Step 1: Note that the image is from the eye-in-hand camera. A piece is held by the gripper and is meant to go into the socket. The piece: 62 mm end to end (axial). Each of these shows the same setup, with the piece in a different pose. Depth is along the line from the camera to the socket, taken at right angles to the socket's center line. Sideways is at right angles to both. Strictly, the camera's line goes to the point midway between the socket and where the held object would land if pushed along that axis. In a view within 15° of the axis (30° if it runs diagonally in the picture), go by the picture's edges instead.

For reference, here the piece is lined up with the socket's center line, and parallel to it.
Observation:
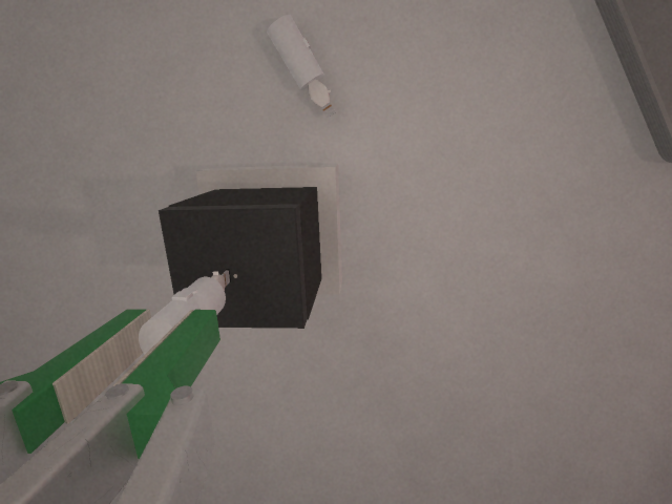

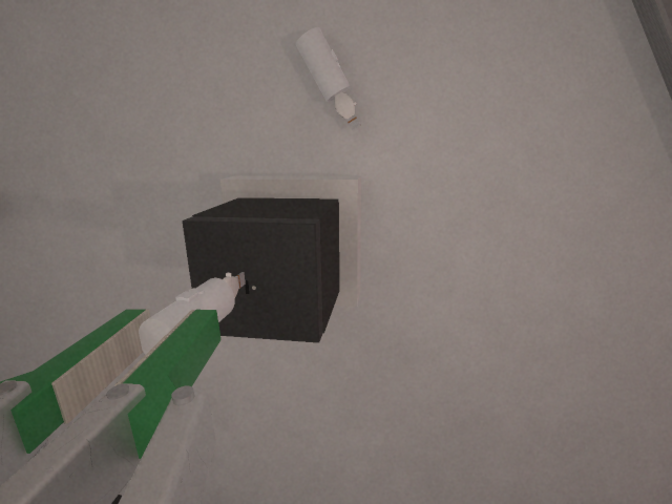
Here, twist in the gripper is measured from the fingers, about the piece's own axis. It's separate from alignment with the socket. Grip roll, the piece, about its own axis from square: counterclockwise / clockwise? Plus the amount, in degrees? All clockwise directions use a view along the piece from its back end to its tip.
Clockwise, 0.1°
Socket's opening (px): (246, 287)

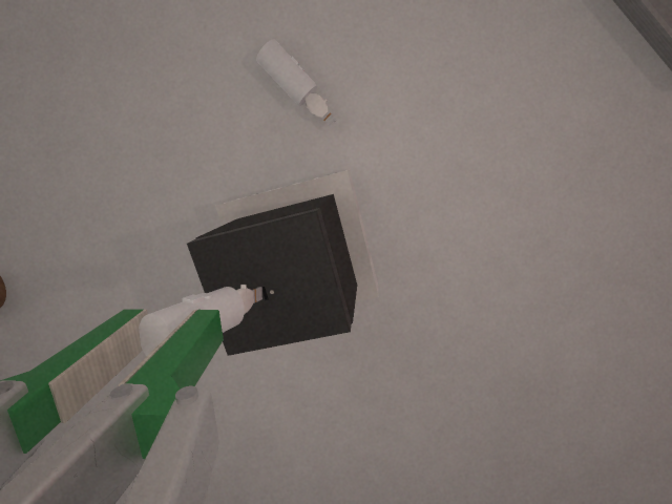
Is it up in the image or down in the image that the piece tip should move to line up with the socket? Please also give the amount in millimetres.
Down, 0.9 mm
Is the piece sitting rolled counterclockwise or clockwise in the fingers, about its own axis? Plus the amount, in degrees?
Clockwise, 1.0°
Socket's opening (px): (264, 293)

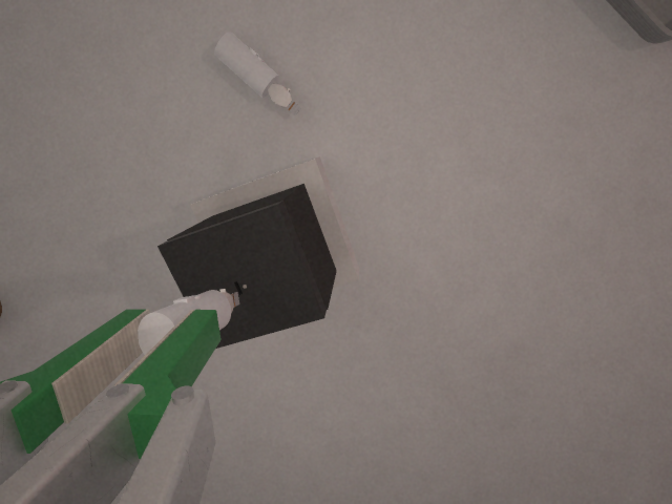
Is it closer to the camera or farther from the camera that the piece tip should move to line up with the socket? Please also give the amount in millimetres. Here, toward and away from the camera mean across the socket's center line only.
Closer, 2.0 mm
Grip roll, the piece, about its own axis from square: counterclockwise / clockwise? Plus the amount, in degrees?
Counterclockwise, 8.0°
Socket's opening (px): (238, 288)

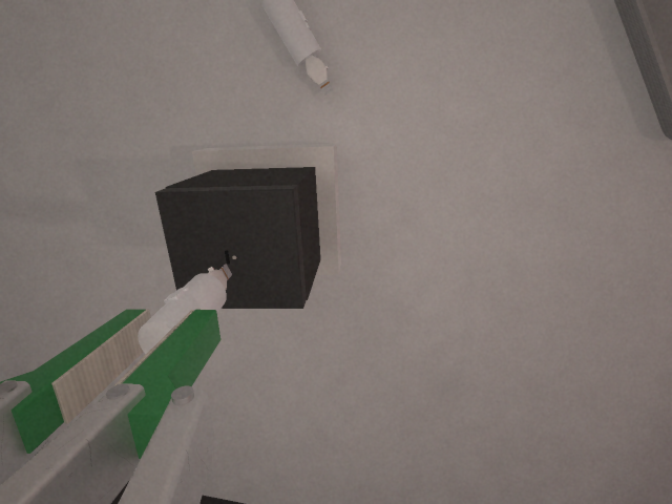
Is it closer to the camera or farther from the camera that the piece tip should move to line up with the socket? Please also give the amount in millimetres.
Closer, 2.5 mm
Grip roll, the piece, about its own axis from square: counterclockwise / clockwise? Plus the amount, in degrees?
Counterclockwise, 20.4°
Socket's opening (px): (227, 257)

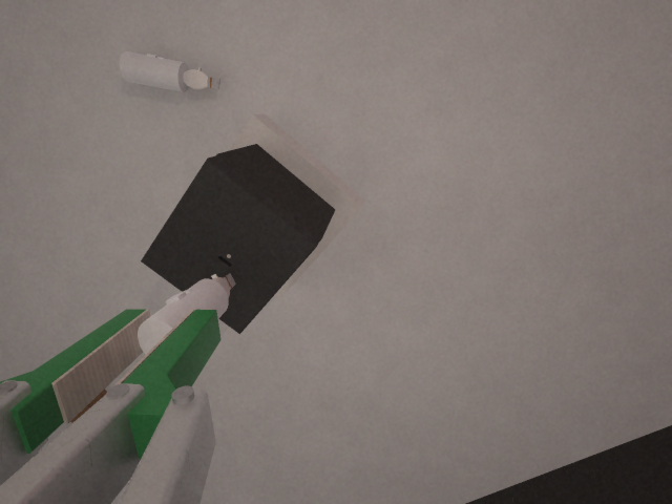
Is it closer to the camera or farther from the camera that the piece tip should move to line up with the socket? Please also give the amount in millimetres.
Closer, 4.5 mm
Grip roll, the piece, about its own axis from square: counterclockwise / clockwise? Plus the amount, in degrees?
Counterclockwise, 21.3°
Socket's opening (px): (225, 261)

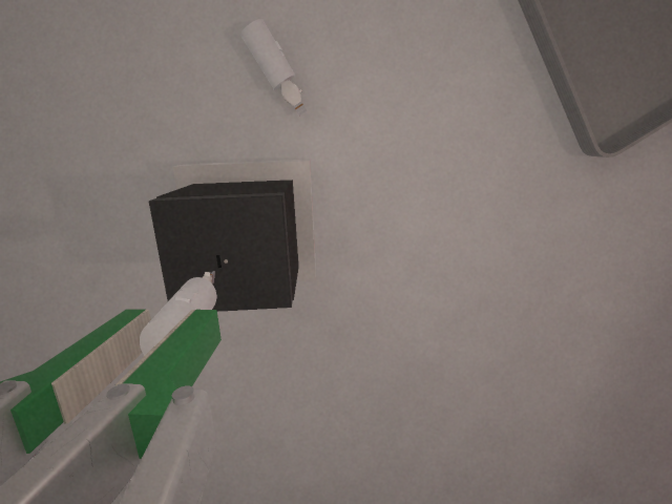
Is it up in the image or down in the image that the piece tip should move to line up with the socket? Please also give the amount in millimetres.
Up, 3.5 mm
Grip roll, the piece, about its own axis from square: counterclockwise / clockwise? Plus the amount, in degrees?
Clockwise, 14.7°
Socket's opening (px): (218, 261)

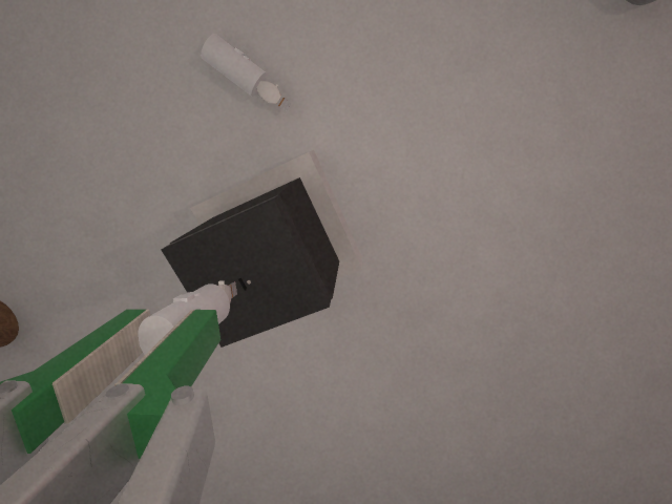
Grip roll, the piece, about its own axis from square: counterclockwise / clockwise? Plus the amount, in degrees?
Counterclockwise, 4.5°
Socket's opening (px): (242, 284)
